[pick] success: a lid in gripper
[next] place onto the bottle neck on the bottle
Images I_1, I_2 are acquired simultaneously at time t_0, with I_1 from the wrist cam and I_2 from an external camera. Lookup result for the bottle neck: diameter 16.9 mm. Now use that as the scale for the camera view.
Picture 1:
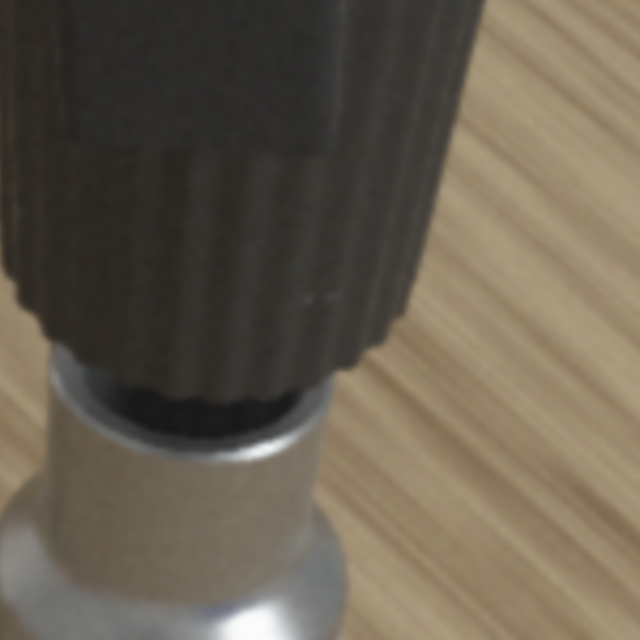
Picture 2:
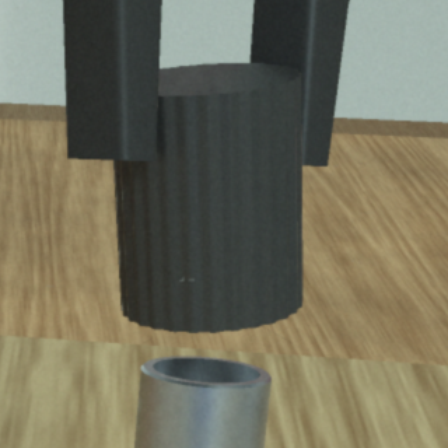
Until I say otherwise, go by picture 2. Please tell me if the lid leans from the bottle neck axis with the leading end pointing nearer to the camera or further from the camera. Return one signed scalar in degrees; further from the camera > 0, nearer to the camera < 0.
7

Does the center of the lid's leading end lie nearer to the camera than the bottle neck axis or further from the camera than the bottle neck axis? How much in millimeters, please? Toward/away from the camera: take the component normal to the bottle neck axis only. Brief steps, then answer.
Picture 2: leading end at (211, 305), bottle neck at (206, 370)
Picture 1: leading end at (209, 240), bottle neck at (192, 360)
Let g be the gap along the axis, d the offset away from picture 2's camera, and s the offset to the right in picture 2
s ≈ -0.2 mm
In picture 2 it looks 8.3 mm out along the axis: 0.98 g + 0.22 d = 8.3
In picture 1 it looks 0.2 mm across the axis (right is positive): -0.68 d + 0.73 s = 0.2
Solving: g = 8.6 mm, d = -0.5 mm
Answer: Nearer, 0.5 mm

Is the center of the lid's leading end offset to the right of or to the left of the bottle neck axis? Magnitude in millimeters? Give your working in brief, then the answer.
Leading end at (211, 305), bottle neck at (206, 370)
Gap along the axis ≈ 8.6 mm
Pushed straight on, it lands at (205, 370)
Its miss has a component of 1.2 px to the left
Scale that way ≈ 7.81 px/mm
Offset = 1.2 / 7.81 = 0.2 mm
Answer: Left, 0.2 mm

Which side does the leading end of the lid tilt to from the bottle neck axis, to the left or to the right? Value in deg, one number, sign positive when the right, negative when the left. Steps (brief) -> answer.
Leading end at (211, 305)
20 mm back along its center line: (206, 148)
If it were straight, that would be at (226, 145)
The difference has a component of 19.6 px to the left
At about 8.19 px/mm, that's 19.6 / 8.19 = 2.4 mm
Its back end leans asin(2.4 / 20) = 7° that way, so its leading end points to the right
Answer: 7
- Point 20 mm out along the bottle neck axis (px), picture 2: (221, 214)
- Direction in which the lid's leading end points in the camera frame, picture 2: [0.08, 0.92, 0.39]
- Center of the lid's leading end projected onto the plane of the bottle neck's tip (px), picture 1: (195, 365)

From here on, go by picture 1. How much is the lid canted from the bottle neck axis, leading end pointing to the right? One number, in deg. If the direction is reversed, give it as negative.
0
